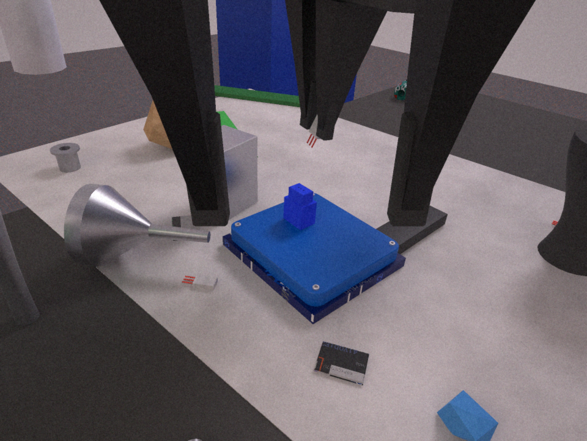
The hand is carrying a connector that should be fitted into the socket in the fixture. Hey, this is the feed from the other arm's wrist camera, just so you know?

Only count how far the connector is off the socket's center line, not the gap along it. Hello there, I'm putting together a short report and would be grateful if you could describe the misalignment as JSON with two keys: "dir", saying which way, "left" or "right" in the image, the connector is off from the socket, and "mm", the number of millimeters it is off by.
{"dir": "right", "mm": 3.5}

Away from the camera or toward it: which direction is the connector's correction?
Toward the camera.

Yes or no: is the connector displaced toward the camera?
No

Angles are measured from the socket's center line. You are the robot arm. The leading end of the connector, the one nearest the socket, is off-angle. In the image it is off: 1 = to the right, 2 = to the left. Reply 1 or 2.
2

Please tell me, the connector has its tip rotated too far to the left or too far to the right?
Too far to the left.

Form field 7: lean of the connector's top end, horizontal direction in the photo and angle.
Right, 22°
